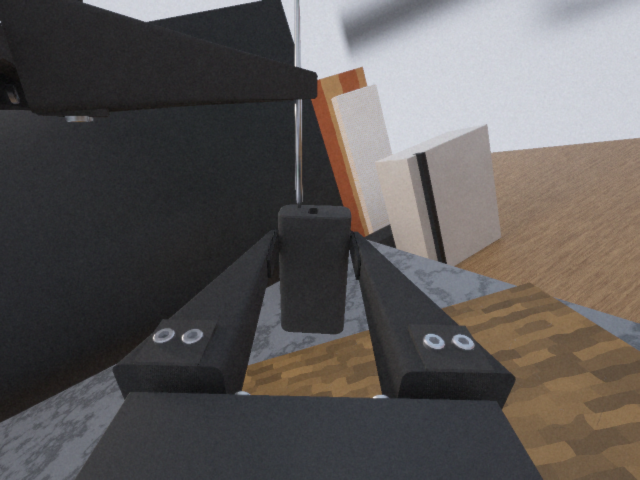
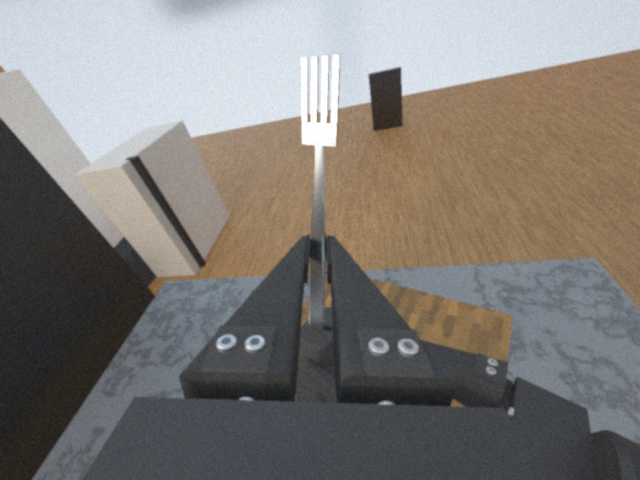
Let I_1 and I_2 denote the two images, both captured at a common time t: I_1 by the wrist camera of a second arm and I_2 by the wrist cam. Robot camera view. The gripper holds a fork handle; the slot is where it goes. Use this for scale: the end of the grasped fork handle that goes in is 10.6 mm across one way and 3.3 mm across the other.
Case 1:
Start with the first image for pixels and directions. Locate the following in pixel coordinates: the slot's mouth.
(313, 210)

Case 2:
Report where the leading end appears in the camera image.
(299, 206)

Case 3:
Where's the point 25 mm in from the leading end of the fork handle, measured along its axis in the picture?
(298, 162)

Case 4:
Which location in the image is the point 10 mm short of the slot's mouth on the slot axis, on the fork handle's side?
(313, 194)

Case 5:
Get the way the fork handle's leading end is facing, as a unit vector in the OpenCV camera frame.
[0.00, 0.92, 0.38]

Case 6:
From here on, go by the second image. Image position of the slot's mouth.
(324, 326)

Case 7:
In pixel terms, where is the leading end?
(316, 330)

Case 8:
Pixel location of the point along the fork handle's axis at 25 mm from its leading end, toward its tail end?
(317, 299)

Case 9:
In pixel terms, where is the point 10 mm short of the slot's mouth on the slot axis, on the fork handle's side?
(324, 314)

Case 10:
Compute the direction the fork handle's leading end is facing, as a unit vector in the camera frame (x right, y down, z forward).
[0.00, 0.90, 0.43]

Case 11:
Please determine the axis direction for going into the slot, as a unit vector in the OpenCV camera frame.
[-0.01, 0.91, 0.42]

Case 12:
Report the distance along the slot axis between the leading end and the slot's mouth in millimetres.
2.3 mm

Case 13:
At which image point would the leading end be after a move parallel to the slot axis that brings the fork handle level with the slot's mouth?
(316, 332)

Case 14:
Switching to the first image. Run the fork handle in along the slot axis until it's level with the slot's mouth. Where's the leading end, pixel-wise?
(299, 210)

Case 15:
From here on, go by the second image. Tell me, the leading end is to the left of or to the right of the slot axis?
Left

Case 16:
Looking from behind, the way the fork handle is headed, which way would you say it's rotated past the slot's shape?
Counterclockwise.

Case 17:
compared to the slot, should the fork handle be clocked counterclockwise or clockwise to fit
clockwise

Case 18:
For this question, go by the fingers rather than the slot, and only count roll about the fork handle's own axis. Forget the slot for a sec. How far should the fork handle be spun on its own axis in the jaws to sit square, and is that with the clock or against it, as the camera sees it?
27 degrees against the clock

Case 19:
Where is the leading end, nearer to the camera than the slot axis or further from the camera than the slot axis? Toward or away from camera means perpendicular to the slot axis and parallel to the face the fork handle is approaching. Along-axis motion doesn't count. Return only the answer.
Nearer

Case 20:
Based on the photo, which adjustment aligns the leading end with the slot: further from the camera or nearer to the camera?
Further

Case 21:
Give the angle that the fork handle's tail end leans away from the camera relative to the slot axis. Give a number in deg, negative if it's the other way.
0
